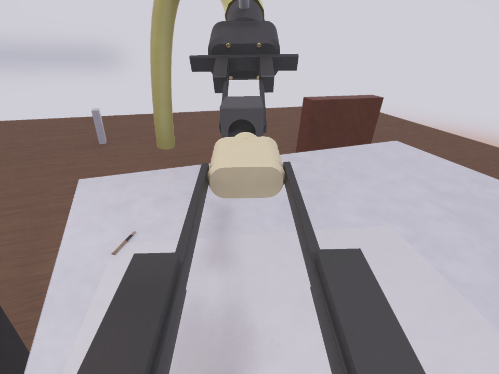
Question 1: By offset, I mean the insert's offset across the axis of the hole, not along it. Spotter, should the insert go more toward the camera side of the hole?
Yes
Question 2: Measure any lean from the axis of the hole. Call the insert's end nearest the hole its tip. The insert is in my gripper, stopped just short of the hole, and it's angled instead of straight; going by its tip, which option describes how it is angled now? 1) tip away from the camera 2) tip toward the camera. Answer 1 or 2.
2
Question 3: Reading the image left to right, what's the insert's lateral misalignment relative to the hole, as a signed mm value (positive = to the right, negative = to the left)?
+3.4 mm
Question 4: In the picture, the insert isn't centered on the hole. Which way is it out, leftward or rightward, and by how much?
Rightward, 3.4 mm
